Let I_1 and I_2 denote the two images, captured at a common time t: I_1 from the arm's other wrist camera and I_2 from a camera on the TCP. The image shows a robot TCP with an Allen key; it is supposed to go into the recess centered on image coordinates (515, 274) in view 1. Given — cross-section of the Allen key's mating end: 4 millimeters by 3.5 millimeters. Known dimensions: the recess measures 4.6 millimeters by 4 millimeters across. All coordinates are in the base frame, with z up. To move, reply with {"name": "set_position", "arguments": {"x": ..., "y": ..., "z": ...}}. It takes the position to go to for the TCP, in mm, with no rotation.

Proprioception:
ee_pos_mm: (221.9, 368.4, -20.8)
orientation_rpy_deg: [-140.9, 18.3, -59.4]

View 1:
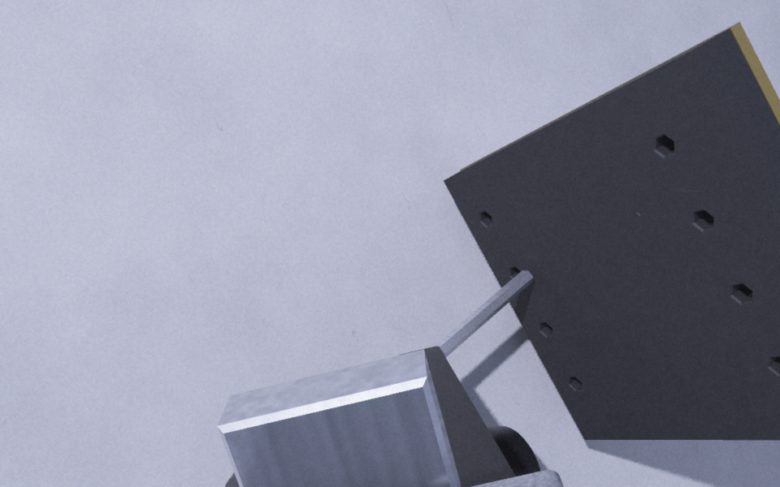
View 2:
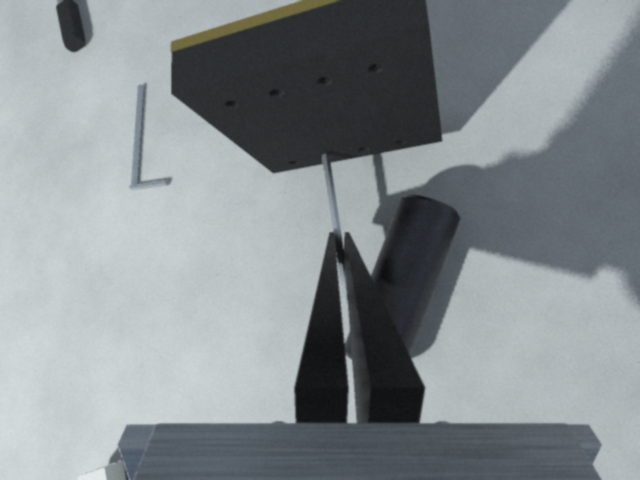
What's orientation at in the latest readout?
[-140.9, 18.3, -59.4]
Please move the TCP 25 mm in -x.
{"name": "set_position", "arguments": {"x": 196.9, "y": 368.4, "z": -20.8}}
